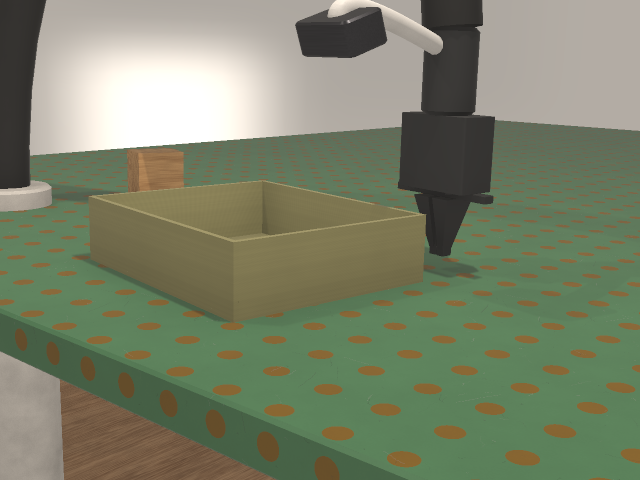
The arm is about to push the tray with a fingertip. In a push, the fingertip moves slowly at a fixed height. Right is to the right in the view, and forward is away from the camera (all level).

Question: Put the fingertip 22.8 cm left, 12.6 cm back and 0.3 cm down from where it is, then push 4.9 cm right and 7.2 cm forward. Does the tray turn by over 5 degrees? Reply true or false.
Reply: false
